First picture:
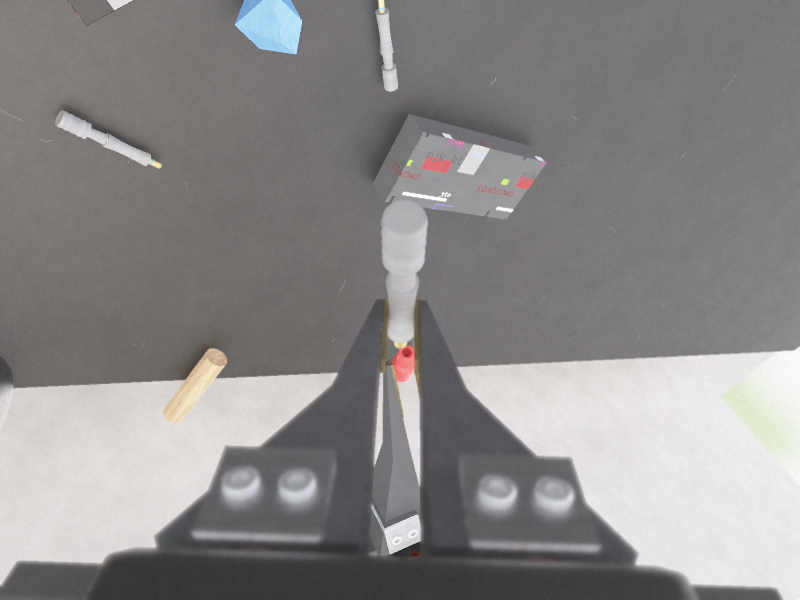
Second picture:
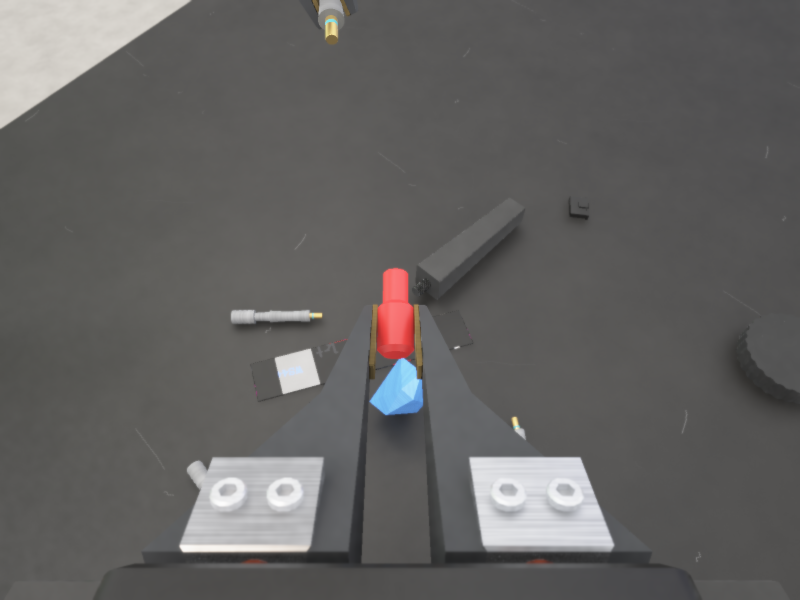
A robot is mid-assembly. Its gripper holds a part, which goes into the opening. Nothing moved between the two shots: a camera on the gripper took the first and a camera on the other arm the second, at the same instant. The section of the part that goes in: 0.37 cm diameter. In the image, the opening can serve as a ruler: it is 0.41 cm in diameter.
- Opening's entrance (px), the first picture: (406, 352)
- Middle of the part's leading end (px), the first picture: (400, 342)
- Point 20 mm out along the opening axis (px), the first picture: (412, 332)
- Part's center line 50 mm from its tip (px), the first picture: (403, 245)
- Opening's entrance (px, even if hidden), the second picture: (395, 273)
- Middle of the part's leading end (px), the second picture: (331, 39)
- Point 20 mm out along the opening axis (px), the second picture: (395, 212)
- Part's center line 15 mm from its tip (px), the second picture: (330, 5)
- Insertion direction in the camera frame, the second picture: [0.00, 0.92, -0.39]
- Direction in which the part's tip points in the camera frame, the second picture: [0.07, 0.89, -0.45]
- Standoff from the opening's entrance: 67.2 mm
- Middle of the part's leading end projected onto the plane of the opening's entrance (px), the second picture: (320, 239)
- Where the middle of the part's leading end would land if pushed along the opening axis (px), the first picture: (382, 410)
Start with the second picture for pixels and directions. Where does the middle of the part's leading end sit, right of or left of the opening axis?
Left
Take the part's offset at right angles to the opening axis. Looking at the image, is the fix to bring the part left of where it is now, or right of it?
The fix is to bring it right.
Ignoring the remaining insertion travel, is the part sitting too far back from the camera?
No.
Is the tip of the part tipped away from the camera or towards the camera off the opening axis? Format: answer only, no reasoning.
Towards
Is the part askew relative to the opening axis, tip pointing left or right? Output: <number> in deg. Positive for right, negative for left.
3.8
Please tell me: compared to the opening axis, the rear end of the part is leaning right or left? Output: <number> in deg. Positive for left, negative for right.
3.8
